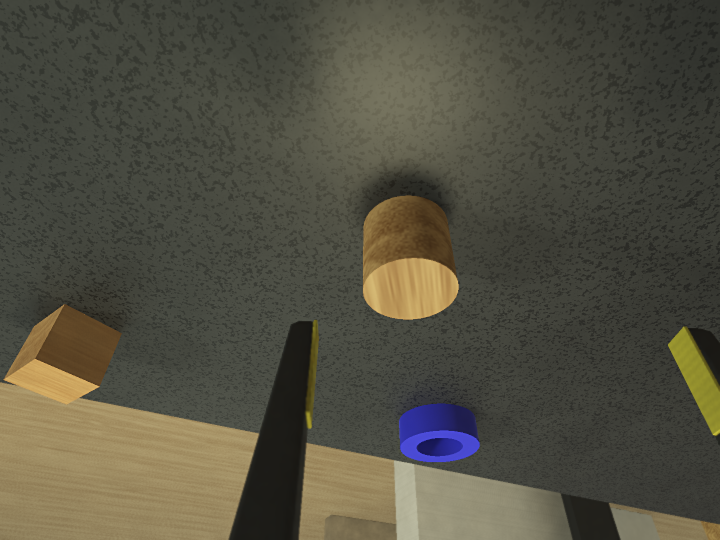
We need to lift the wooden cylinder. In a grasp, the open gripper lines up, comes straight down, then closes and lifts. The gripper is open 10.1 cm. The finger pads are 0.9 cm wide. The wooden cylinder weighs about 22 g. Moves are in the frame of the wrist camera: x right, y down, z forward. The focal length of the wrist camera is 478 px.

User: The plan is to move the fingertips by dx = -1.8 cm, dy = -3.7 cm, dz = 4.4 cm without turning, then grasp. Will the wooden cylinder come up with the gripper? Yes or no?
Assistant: No
